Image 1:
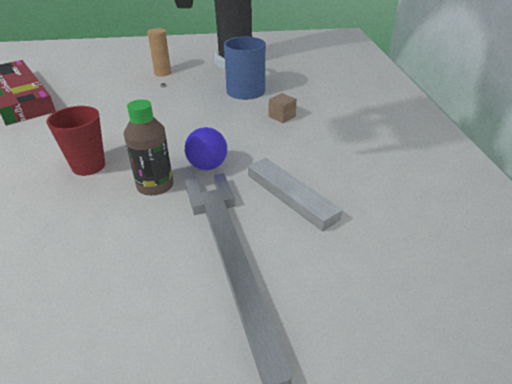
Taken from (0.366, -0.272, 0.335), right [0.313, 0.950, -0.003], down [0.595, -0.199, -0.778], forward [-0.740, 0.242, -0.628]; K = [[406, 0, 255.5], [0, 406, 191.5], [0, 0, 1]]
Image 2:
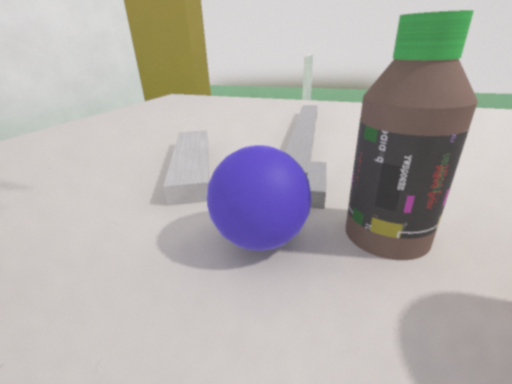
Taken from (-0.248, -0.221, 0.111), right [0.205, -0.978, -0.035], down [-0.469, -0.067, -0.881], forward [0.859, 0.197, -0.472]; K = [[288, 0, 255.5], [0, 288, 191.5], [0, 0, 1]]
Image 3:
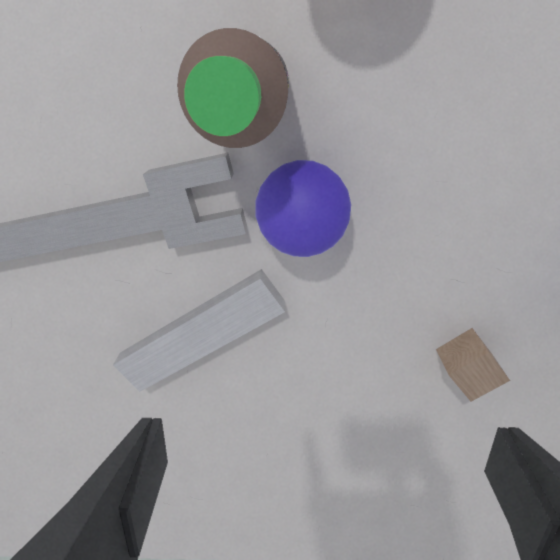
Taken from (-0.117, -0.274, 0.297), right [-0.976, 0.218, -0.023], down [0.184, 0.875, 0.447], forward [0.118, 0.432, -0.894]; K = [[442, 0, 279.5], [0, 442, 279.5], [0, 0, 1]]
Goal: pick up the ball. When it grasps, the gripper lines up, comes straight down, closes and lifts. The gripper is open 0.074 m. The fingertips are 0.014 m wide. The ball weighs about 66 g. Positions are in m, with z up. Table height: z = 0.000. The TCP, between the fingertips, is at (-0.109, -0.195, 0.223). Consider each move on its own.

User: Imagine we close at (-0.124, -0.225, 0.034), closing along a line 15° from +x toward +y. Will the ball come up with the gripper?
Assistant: No.

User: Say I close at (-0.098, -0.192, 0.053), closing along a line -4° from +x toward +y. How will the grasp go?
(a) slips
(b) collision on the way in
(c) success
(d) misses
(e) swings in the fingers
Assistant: a

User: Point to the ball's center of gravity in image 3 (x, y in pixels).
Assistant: (302, 209)

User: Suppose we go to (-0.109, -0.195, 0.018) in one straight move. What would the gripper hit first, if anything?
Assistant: The bottle
